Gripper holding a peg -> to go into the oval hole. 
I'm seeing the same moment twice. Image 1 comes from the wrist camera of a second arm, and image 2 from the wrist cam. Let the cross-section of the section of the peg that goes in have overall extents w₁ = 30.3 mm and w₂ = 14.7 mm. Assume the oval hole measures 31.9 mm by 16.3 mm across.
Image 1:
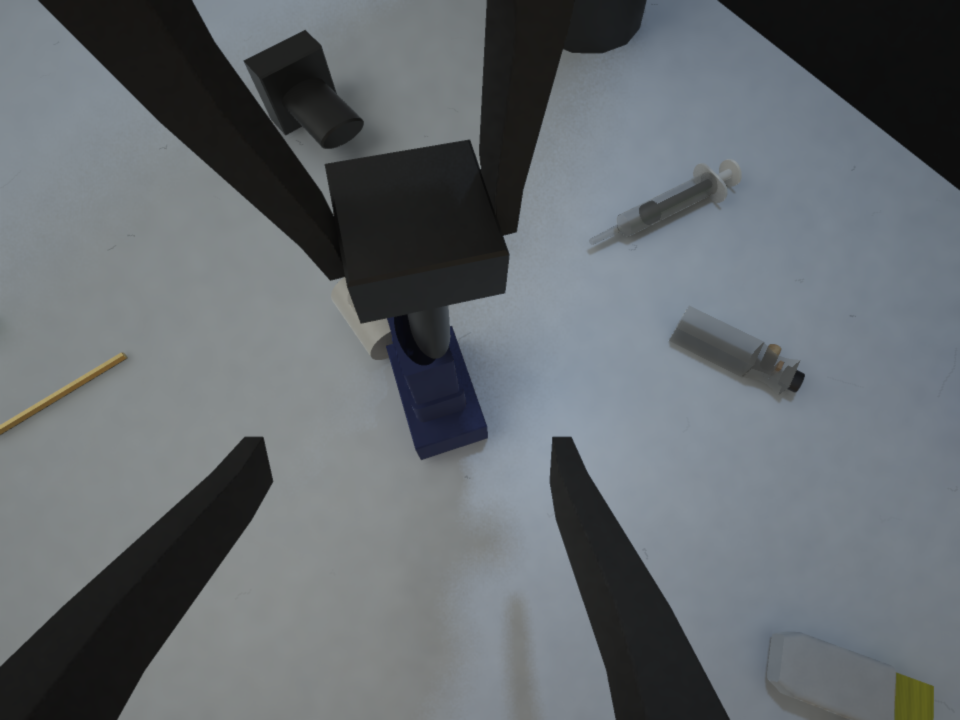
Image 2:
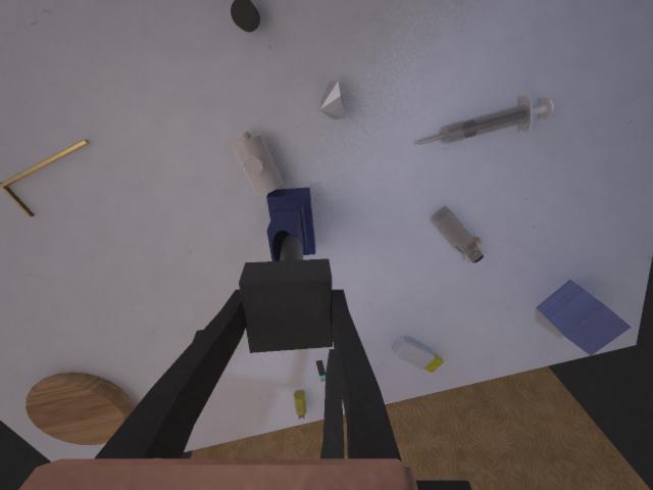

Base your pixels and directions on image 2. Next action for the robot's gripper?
Tilt the peg's back end 3° left, pivoting on its leading end. Roll it 4° counterclockwise, as seen from its back end. Move the peg 5.3 mm left. Then push it straight in.
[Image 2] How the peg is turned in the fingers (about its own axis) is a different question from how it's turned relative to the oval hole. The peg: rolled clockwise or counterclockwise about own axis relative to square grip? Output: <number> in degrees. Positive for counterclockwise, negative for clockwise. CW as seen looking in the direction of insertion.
0
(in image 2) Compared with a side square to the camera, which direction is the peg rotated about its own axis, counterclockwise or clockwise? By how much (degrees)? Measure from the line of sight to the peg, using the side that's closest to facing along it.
Counterclockwise, 6°
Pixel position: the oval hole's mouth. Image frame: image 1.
(416, 329)
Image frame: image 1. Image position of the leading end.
(429, 325)
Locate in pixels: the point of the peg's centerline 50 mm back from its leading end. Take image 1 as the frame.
(418, 243)
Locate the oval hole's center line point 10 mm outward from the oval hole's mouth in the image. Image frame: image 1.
(413, 316)
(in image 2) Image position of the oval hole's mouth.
(284, 251)
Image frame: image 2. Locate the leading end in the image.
(292, 254)
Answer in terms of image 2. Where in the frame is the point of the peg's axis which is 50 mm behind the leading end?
(290, 298)
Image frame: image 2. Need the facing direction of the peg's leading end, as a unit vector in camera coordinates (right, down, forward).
[-0.10, -0.43, 0.90]
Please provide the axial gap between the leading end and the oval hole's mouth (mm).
2.9 mm
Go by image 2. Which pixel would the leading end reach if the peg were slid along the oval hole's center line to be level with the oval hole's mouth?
(292, 252)
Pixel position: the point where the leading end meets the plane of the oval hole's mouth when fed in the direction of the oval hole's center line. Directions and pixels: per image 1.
(430, 328)
